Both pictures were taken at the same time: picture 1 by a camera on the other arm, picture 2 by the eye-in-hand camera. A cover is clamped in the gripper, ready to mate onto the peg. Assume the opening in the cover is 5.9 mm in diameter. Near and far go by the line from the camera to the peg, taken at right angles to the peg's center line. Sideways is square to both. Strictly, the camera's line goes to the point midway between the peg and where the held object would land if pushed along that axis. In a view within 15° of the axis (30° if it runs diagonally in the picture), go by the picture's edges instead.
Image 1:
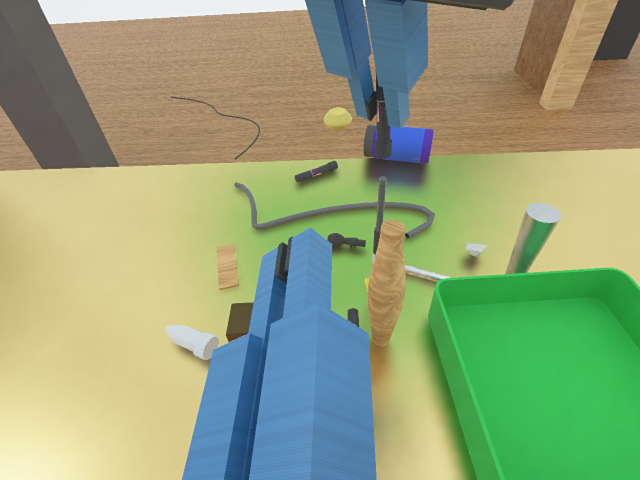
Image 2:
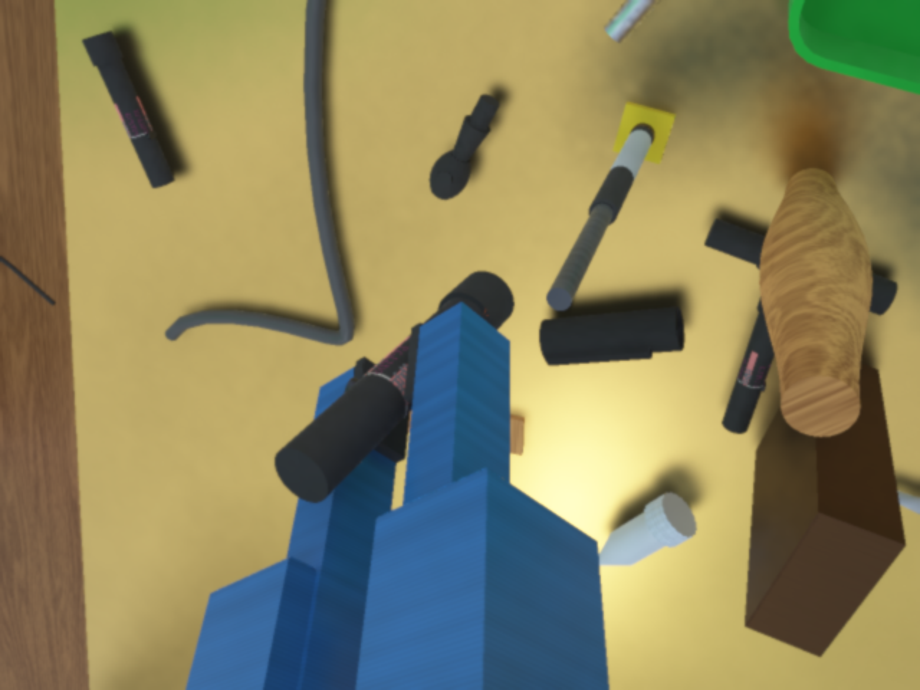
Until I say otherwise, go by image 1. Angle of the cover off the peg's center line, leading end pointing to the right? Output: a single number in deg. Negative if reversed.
4
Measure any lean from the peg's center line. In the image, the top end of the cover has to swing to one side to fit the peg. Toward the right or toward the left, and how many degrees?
Toward the right, 4°
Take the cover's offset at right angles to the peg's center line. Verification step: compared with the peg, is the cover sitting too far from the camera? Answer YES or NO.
YES
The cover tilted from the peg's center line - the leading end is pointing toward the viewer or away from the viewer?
Toward
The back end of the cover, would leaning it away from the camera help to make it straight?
No
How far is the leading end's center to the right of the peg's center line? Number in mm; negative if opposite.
-0.6
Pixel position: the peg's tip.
x=382, y=178
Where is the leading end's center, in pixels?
x=383, y=155
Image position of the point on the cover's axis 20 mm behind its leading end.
x=383, y=127
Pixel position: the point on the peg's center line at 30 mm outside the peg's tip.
x=385, y=140
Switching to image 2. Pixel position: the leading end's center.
x=488, y=297
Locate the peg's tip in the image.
x=558, y=299
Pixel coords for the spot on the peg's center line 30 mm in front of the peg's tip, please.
x=520, y=373
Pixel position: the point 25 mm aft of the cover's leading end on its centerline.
x=425, y=356
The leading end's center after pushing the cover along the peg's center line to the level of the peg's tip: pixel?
x=504, y=272
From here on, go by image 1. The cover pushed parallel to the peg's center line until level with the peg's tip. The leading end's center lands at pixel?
x=382, y=168
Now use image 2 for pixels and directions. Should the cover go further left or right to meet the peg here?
right
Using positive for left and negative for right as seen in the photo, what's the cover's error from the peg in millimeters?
+12.8 mm
